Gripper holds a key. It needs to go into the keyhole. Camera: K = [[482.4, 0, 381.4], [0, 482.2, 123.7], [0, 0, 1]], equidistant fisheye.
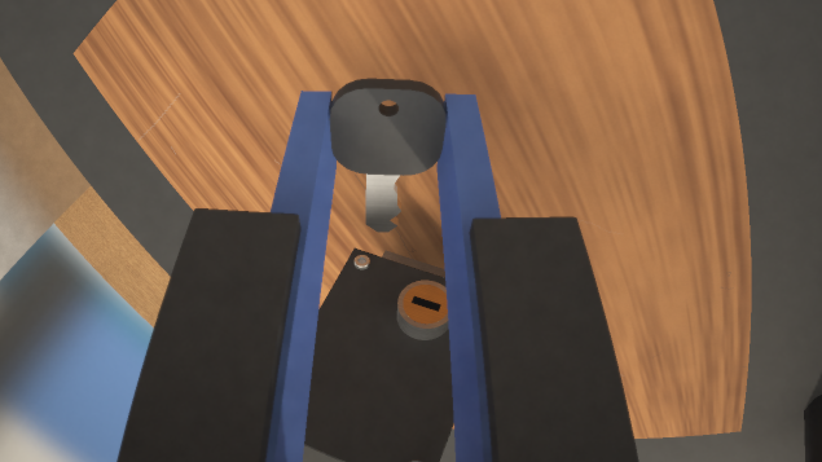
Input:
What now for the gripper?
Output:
Roll the key 21.0 degrees clockwise, as seen from its tail end. Shift the key 14 mm right. Then guide it straight in.
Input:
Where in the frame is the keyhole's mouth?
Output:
[426, 303]
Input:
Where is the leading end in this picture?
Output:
[382, 228]
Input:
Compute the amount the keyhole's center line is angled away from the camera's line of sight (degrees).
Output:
30.2 degrees
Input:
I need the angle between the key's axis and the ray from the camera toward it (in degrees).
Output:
37.5 degrees
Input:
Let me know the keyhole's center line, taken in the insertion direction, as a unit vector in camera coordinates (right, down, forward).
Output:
[-0.01, 0.78, 0.63]
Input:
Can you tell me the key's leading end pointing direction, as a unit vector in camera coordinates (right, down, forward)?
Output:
[-0.03, 0.76, 0.64]
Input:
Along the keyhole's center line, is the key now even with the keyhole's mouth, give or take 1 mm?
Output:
no
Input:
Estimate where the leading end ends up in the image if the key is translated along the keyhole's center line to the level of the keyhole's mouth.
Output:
[381, 300]
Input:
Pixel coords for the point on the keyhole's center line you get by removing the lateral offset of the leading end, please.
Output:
[437, 232]
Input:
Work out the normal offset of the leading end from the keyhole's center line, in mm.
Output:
14 mm
